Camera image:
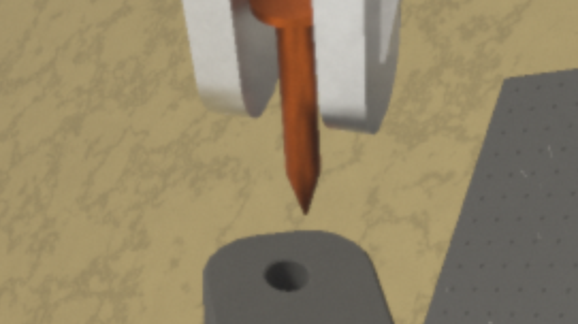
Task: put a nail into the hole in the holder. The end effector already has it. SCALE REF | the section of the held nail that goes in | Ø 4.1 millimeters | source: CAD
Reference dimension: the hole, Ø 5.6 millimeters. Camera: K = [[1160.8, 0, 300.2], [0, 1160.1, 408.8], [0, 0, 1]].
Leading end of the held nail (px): [305, 213]
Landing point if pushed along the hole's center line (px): [303, 277]
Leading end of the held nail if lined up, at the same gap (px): [289, 210]
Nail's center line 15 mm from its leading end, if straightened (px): [310, 105]
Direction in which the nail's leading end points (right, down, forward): [0.05, 0.66, 0.75]
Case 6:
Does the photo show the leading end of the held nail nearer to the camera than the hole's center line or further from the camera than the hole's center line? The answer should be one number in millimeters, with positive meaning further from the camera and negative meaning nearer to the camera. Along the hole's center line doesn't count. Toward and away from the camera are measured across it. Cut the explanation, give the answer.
-0.4
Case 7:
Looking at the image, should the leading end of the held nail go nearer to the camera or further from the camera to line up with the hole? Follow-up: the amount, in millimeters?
0.4 mm further
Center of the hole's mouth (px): [287, 274]
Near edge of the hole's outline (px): [287, 290]
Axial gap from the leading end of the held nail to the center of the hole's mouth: 10.3 mm
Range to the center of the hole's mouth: 14.6 cm
